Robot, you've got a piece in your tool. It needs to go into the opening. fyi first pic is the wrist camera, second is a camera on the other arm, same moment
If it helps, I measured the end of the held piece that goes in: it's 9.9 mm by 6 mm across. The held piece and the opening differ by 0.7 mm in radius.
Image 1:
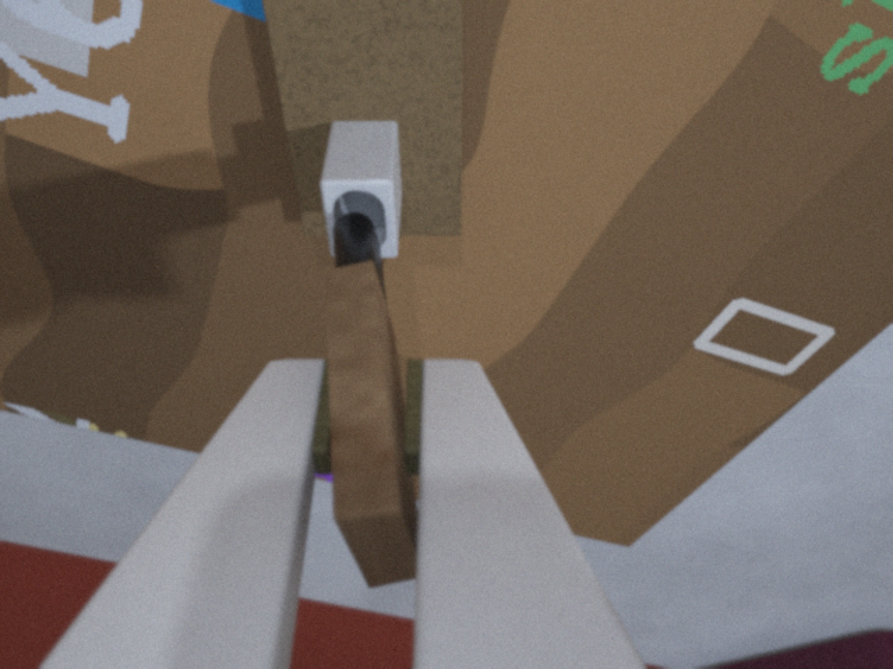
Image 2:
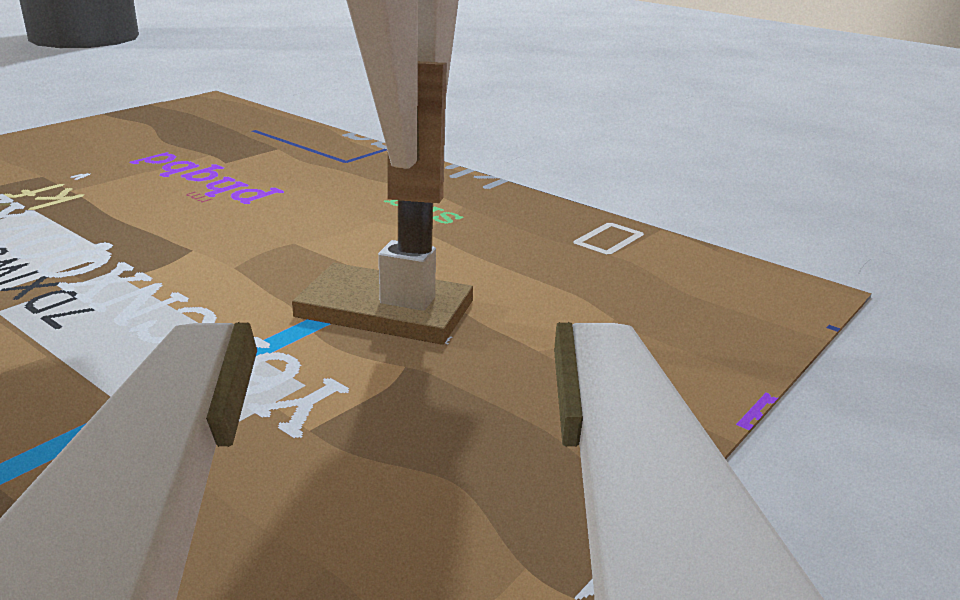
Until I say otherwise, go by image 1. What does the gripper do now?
Tilt the piece's back end 7 degrees left and 3 degrees away from the camera, pivoting on its leading end. Turn it 9 degrees clockwise, as seen from its back end. Shift the piece 3 mm toward the camera. Then guide it straight in.
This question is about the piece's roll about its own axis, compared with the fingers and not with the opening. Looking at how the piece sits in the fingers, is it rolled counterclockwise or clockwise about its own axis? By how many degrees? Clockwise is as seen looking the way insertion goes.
counterclockwise, 9 degrees
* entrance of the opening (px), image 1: (360, 222)
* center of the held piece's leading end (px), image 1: (356, 238)
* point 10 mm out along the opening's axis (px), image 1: (354, 268)
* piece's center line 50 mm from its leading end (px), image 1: (381, 539)
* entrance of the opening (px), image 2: (407, 249)
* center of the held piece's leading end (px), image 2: (414, 250)
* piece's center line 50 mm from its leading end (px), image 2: (417, 66)
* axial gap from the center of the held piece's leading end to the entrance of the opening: 1 mm
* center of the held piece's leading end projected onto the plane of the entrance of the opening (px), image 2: (414, 252)
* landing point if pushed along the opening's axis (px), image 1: (357, 236)
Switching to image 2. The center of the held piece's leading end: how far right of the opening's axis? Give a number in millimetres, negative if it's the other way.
2
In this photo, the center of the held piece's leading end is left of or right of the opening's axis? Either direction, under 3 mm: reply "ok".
ok
